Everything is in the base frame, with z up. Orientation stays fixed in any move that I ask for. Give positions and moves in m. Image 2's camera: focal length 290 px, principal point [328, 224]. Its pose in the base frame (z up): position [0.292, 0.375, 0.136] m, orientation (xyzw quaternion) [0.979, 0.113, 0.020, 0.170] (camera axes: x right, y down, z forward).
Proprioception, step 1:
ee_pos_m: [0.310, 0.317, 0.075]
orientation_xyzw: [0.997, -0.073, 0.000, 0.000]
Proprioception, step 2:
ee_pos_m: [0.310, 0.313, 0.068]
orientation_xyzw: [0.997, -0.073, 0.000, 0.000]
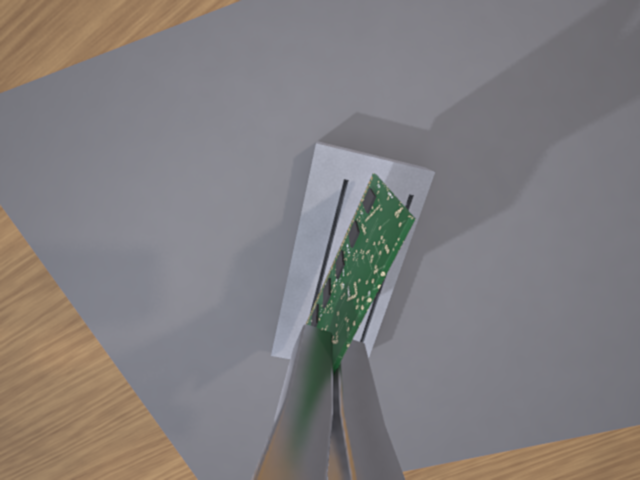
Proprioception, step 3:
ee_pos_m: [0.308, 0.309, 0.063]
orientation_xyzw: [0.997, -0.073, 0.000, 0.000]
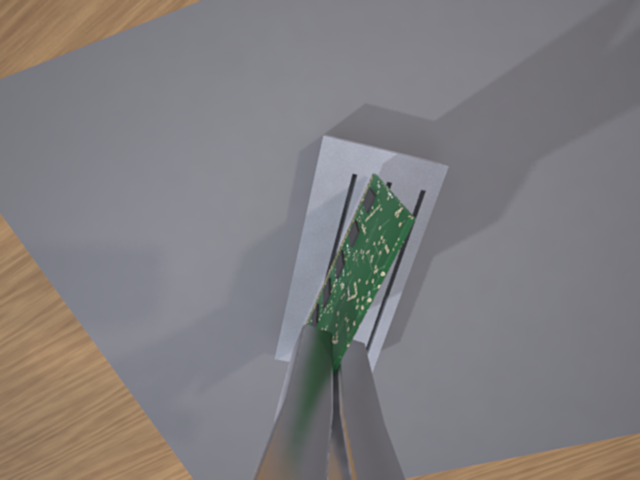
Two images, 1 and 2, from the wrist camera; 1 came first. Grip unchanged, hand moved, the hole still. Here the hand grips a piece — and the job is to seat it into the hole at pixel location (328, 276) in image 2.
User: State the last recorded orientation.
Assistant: [0.997, -0.073, 0.000, 0.000]
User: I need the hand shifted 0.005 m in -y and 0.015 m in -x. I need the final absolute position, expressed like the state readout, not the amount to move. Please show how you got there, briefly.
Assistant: Now at [0.308, 0.309, 0.063]
Move by [-0.015, -0.005, 0.000]
x: 0.308 - 0.015 = 0.293
y: 0.309 - 0.005 = 0.304
z: 0.063 + 0.000 = 0.063
So: [0.293, 0.304, 0.063]
